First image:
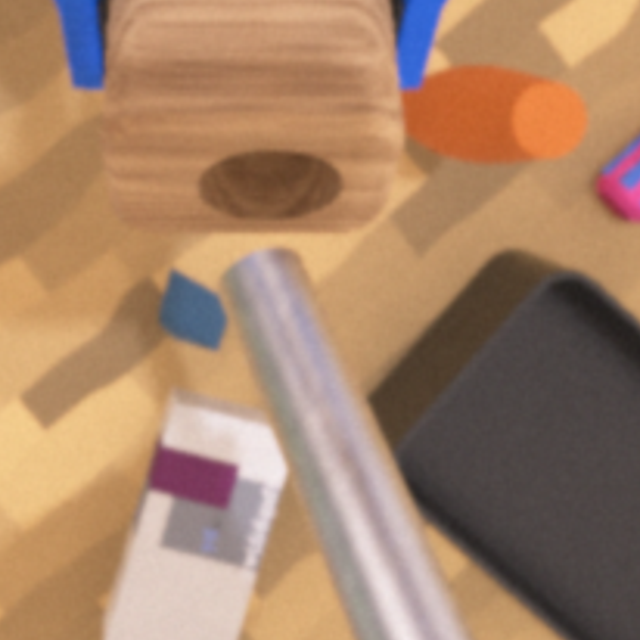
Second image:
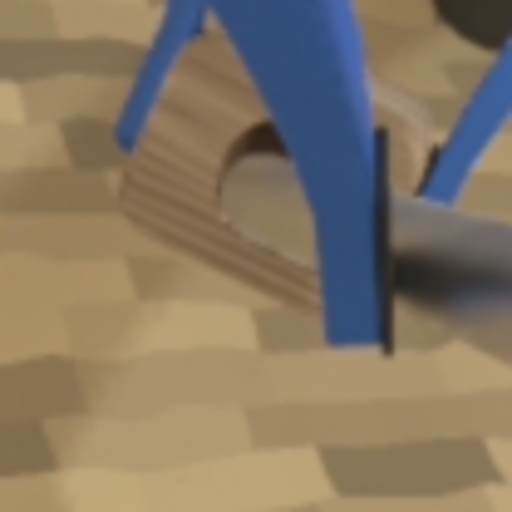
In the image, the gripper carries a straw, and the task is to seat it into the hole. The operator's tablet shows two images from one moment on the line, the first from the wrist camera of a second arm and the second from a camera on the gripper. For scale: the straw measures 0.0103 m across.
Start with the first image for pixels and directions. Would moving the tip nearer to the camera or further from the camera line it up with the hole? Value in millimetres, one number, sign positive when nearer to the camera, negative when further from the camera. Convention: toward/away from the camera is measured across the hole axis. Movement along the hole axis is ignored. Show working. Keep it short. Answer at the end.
Tip at (259, 275), hole at (270, 187)
Gap along the axis ≈ 11.0 mm
Pushed straight in, it lands at (257, 190)
Its miss has a component of 3.5 px further from the camera
Scale that way ≈ 4.04 px/mm
Offset = 3.5 / 4.04 = 0.9 mm
Final answer: 0.9
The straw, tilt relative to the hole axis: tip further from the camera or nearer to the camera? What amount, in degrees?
further, 8°
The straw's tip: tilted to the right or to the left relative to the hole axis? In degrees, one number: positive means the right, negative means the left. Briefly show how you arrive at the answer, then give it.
Tip at (259, 275)
30 mm back along its center line: (364, 523)
If it were straight, that would be at (267, 552)
The difference has a component of 97.2 px to the right
At about 10.19 px/mm, that's 97.2 / 10.19 = 9.5 mm
Its tail end leans asin(9.5 / 30) = 18° that way, so its tip points to the left
Final answer: -18
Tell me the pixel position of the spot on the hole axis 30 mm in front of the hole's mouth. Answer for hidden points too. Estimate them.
(278, 440)
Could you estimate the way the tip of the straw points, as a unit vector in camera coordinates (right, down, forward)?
[-0.31, -0.72, 0.62]
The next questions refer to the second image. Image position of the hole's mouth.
(285, 187)
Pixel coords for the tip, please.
(262, 197)
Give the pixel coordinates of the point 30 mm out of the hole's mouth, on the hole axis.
(260, 212)
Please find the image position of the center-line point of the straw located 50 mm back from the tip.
(394, 248)
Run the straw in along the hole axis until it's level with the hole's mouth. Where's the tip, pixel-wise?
(272, 188)
